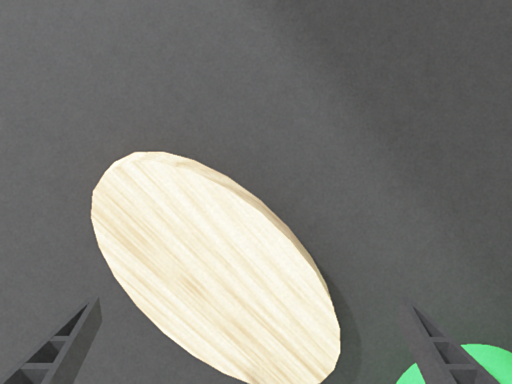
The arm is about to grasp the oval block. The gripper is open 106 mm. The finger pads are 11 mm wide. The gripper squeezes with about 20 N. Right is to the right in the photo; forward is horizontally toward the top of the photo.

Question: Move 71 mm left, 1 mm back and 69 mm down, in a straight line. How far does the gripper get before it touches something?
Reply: About 73 mm

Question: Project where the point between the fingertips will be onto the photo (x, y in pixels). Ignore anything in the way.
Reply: (109, 224)

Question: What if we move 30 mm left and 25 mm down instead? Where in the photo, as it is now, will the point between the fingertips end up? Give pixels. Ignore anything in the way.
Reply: (177, 271)

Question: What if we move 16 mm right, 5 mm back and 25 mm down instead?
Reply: (290, 280)

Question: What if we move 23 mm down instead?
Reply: (250, 273)

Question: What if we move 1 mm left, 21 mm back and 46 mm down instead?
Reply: (249, 285)
